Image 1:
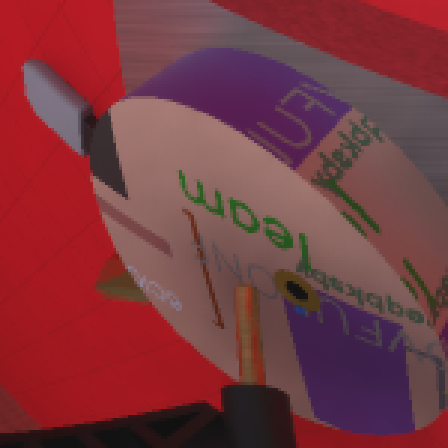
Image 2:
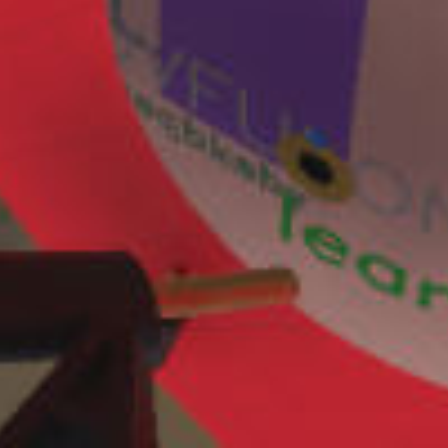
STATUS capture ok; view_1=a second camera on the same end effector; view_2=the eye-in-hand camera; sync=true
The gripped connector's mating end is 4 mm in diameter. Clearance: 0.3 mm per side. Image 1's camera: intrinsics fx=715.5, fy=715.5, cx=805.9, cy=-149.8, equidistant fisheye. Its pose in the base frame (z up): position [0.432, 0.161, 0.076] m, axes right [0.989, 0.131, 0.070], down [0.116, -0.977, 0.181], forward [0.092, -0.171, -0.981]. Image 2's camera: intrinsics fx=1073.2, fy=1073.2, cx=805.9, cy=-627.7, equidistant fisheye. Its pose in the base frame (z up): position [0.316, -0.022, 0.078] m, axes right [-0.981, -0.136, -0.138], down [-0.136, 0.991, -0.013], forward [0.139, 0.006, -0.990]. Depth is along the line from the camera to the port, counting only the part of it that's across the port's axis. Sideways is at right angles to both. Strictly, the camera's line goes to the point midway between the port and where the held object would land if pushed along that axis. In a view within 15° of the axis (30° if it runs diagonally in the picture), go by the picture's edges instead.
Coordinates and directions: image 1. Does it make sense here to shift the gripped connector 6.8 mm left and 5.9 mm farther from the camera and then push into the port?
No. That move goes the wrong way. Tilt the gripped connector's rear end 33° left, pivoting on its leading end. Shift the gripped connector 6.8 mm right and 5.9 mm farther from the camera. Then push it straight in.
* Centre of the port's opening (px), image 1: [296, 290]
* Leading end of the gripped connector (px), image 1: [246, 287]
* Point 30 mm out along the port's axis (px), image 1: [212, 415]
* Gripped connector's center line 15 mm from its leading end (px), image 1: [252, 376]
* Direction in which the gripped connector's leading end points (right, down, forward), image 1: [-0.46, -0.51, 0.72]
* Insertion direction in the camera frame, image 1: [-0.07, -0.18, 0.98]
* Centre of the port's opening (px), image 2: [315, 168]
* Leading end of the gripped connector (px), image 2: [293, 282]
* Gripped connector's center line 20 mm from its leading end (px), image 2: [116, 302]
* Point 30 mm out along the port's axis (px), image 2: [152, 346]
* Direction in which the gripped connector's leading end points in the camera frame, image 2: [0.51, 0.39, 0.77]
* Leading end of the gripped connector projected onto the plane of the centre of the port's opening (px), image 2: [337, 228]
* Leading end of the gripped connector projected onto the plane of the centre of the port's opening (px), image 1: [274, 249]
